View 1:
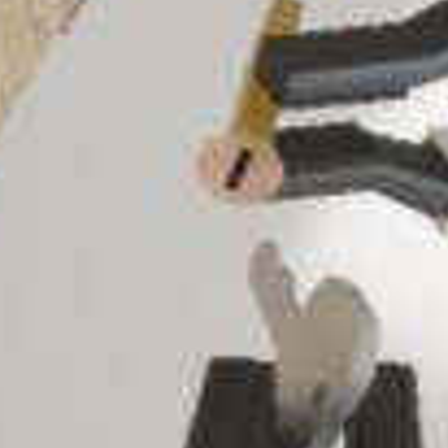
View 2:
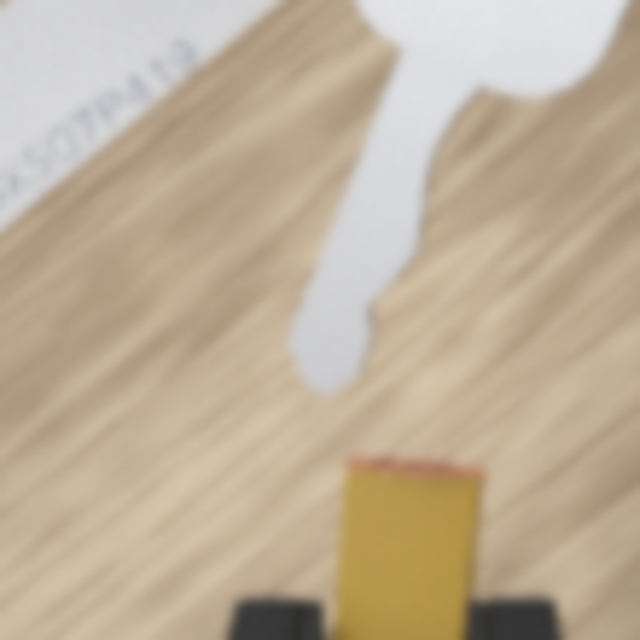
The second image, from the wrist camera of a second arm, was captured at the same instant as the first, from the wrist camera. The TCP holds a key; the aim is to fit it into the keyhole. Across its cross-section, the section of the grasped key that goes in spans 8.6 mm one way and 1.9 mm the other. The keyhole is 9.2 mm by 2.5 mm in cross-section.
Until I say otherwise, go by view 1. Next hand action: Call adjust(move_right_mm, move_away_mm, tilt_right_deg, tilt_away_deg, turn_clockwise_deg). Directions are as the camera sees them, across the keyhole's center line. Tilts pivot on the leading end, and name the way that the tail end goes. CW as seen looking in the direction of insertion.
adjust(-6.8, -9.8, -14, 18, -5)
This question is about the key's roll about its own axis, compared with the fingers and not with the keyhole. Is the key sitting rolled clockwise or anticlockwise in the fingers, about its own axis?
Clockwise
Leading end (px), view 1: (260, 250)
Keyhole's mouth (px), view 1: (238, 170)
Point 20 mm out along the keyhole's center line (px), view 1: (219, 239)
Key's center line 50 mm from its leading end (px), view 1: (326, 396)
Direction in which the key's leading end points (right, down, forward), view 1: [-0.26, -0.35, 0.90]
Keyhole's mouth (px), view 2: (416, 467)
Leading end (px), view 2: (320, 388)
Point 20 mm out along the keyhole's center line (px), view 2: (434, 265)
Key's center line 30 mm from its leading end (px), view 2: (443, 86)
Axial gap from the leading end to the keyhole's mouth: 7.5 mm
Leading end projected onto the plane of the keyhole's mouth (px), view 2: (314, 467)
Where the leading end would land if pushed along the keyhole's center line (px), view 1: (266, 224)
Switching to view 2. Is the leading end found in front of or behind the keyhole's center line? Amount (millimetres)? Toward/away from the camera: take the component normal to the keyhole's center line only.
In front, 6.6 mm
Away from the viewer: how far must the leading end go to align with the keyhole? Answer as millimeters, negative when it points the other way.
6.6
